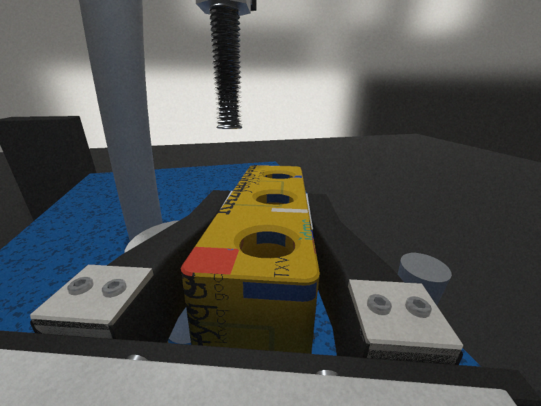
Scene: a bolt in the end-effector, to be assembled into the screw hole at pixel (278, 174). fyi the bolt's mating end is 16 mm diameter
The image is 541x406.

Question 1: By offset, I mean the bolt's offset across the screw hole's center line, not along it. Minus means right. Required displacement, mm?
-29.3 mm

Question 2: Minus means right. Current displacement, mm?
29.3 mm

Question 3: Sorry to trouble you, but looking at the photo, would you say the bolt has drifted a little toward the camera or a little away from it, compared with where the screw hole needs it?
away

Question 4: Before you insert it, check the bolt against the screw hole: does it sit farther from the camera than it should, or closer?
Farther

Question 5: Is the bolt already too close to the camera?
No
